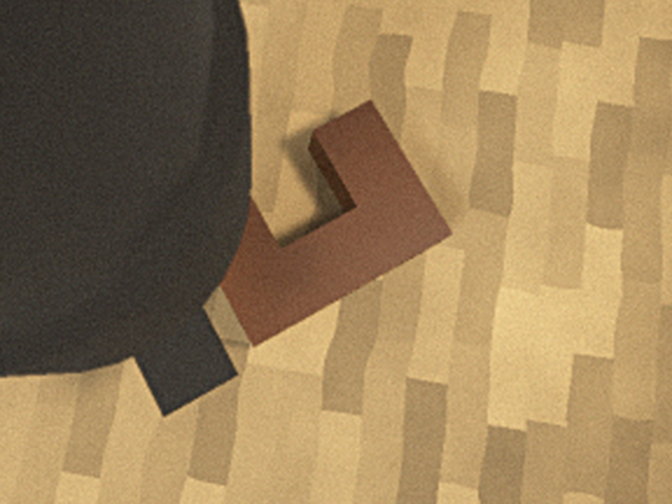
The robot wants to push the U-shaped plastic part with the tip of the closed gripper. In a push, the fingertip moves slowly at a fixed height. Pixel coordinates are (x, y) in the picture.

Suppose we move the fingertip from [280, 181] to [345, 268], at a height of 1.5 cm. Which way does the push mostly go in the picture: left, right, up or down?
down

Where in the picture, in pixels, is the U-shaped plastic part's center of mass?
[316, 233]

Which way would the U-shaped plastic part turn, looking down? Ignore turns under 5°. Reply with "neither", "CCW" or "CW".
neither
